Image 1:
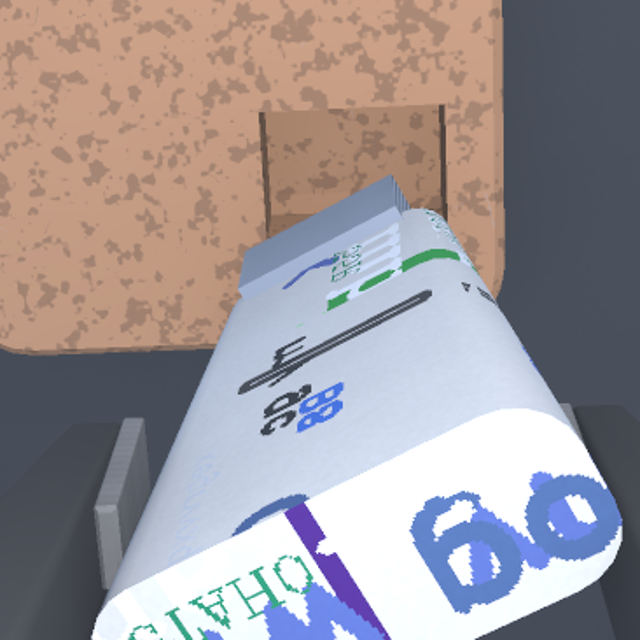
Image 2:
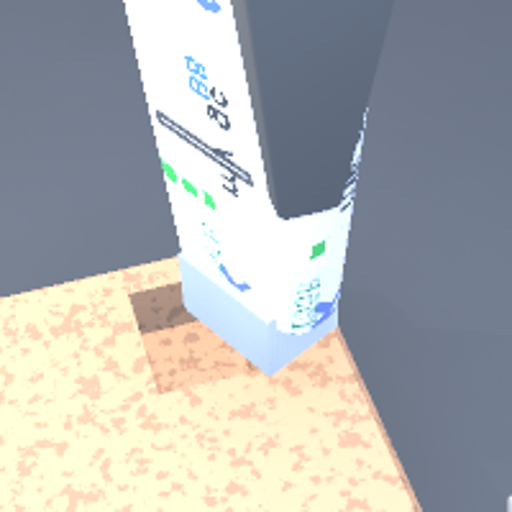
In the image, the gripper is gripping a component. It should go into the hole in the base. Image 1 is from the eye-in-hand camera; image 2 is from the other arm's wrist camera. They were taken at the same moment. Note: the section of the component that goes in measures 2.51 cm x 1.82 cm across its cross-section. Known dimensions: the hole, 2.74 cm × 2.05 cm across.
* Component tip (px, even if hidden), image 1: [347, 260]
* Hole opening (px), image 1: [354, 174]
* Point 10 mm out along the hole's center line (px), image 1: [355, 195]
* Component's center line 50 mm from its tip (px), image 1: [349, 415]
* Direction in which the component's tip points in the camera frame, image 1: [0.02, -0.29, 0.96]
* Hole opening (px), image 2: [193, 330]
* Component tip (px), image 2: [260, 320]
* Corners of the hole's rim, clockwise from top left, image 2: [127, 294], [224, 271], [262, 369], [158, 394]
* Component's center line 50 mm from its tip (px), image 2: [249, 126]
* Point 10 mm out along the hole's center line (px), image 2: [189, 296]
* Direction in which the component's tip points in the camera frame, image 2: [0.07, 0.70, 0.71]
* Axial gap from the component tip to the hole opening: 0.2 mm
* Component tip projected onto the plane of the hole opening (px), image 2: [260, 320]
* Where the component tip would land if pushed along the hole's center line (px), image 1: [347, 259]
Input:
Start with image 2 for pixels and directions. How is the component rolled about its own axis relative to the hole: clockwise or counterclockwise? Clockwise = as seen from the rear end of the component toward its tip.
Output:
Counterclockwise
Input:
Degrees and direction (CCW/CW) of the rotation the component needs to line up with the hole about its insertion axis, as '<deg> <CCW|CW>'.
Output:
27 CW
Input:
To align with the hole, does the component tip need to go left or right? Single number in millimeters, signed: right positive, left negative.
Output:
-13.4
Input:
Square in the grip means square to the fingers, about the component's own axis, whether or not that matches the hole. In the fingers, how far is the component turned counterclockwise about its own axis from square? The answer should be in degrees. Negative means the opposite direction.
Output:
27
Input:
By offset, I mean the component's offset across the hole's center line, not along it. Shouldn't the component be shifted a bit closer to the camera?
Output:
Yes
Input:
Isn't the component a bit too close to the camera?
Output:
No
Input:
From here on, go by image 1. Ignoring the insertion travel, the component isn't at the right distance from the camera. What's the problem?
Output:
It's too far from the camera.
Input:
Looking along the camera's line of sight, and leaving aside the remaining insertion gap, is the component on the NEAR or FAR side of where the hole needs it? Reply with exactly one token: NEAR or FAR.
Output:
FAR
